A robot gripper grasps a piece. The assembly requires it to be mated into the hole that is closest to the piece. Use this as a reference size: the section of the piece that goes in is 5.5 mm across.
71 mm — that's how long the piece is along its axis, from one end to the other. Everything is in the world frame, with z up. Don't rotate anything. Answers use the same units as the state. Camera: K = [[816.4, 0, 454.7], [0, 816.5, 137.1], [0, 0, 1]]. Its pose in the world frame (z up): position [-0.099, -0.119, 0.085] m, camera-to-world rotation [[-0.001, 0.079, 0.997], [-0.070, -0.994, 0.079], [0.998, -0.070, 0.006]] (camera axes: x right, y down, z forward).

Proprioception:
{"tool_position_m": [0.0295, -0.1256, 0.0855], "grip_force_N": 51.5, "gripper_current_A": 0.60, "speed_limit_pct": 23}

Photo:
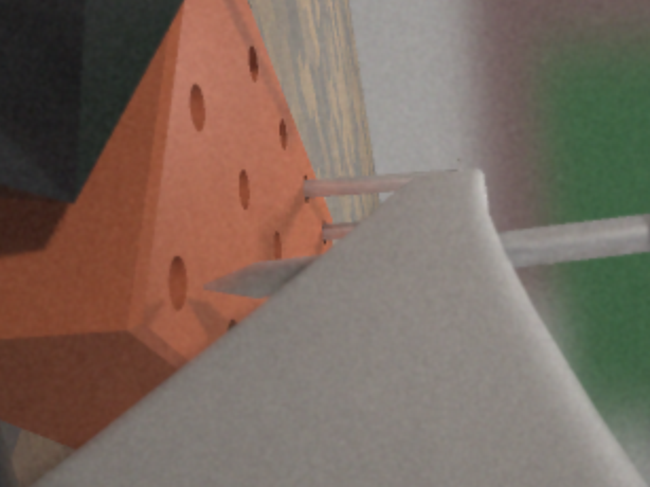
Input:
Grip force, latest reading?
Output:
51.5 N
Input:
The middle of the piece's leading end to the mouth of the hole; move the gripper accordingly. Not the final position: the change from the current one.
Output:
[0.0013, 0.0008, -0.0044]
